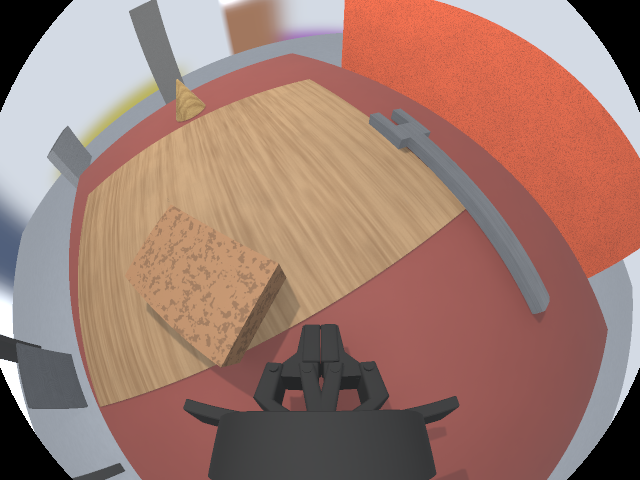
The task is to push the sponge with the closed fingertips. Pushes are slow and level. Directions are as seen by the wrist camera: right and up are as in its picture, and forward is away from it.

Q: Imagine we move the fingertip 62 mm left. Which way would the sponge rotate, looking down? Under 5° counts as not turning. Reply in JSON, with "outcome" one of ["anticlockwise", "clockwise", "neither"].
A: {"outcome": "clockwise"}
